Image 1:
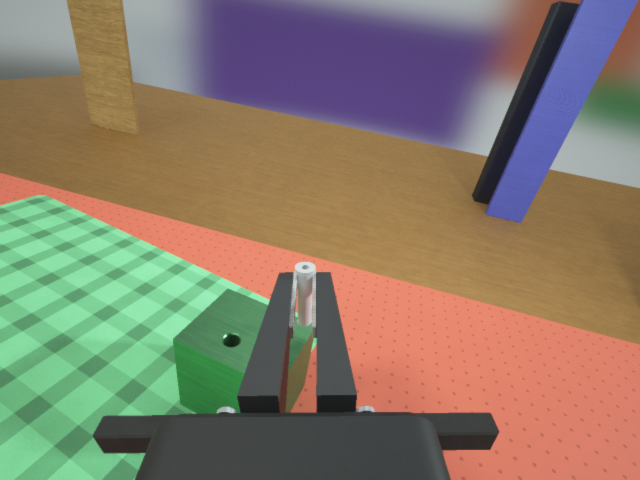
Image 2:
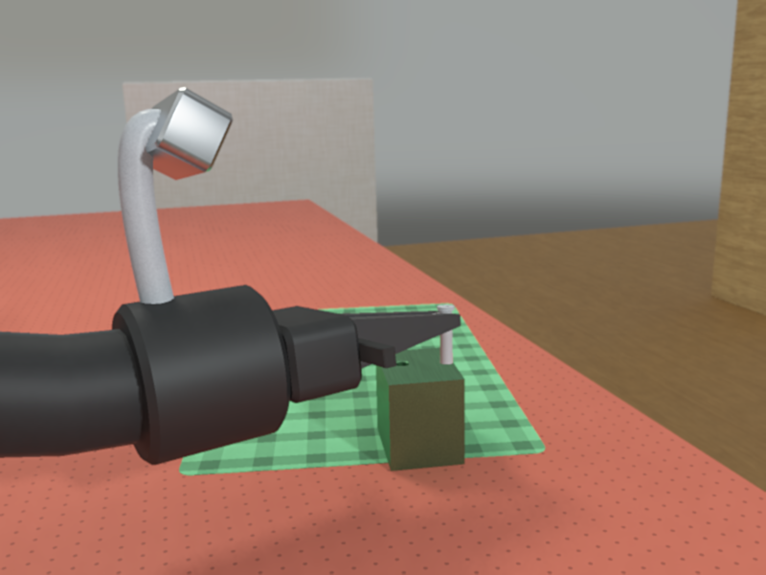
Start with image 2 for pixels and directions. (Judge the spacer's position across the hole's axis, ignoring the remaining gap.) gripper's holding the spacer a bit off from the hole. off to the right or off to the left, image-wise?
to the right
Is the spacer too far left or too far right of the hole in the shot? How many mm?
Right, 24.1 mm
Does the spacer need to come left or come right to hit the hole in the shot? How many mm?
Left, 24.1 mm
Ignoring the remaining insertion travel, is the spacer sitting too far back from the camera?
No.
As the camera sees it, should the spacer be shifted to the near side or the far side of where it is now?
the far side
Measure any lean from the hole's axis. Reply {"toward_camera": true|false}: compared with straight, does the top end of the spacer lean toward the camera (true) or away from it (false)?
{"toward_camera": false}
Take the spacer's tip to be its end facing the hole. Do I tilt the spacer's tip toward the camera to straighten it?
No.
